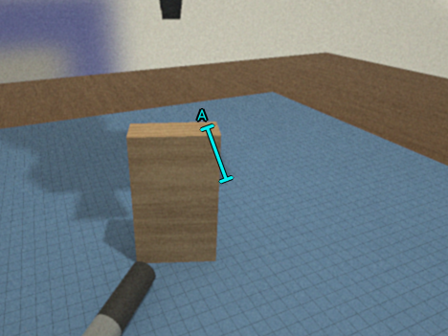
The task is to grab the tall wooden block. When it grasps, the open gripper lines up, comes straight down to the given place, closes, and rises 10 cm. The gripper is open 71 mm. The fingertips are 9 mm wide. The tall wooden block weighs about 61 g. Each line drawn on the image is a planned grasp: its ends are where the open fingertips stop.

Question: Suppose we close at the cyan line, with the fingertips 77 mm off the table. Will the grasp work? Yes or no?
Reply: Yes
